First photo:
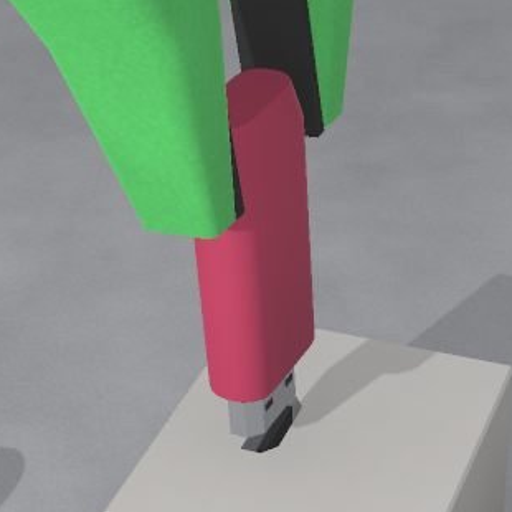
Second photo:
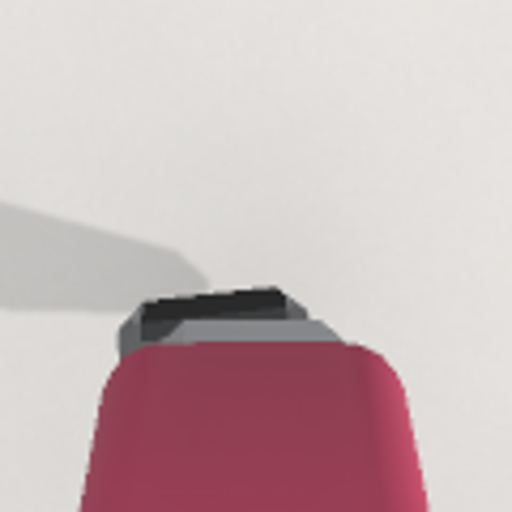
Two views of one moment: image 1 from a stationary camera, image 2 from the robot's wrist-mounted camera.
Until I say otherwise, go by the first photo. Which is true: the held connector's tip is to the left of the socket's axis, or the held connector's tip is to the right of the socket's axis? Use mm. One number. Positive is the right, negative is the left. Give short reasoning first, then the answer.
Tip at [267, 410], socket at [274, 422]
Gap along the axis ≈ 4.7 mm
Pushed straight in, it lands at [268, 435]
Its miss has a component of 6.9 px to the left
Scale that way ≈ 6.65 px/mm
Offset = 6.9 / 6.65 = 1.0 mm
=> -1.0
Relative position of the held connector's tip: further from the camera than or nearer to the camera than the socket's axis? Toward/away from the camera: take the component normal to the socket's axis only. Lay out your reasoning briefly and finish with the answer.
The first photo: tip at [267, 410], socket at [274, 422]
The second photo: tip at [253, 350], socket at [213, 329]
Let g be the gap along the axis, d the offset away from the first photo's camera, and s the offset to the right in the first photo
s ≈ -1.0 mm
In the first photo it looks 1.8 mm out along the axis: 0.78 g + 0.63 d = 1.8
In the second photo it looks 3.0 mm across the axis (right is positive): -0.82 d - 0.57 s = 3.0
Solving: g = 4.7 mm, d = -3.0 mm
=> nearer
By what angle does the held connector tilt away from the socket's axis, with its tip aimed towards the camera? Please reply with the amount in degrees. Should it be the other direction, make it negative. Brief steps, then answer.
If it were straight, the held connector would be seen about 52° from end-on
It's seen about 51° from end-on
Its tail end leans 52 - 51 = 1° nearer to the camera, so its tip points further from the camera
=> -1
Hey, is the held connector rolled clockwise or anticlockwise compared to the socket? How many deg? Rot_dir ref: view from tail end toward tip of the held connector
6° clockwise
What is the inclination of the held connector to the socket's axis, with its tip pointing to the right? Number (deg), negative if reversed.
1
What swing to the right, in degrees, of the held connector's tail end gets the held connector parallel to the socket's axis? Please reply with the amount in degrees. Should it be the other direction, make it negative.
1
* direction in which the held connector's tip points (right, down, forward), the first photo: [0.08, 0.78, 0.63]
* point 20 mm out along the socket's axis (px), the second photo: [200, 471]
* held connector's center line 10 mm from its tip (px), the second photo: [253, 421]
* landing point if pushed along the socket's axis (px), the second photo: [253, 321]
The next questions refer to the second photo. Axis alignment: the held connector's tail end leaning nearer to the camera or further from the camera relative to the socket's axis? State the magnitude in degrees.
1° further
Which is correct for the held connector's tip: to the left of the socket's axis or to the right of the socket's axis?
right
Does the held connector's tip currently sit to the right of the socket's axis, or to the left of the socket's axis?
right
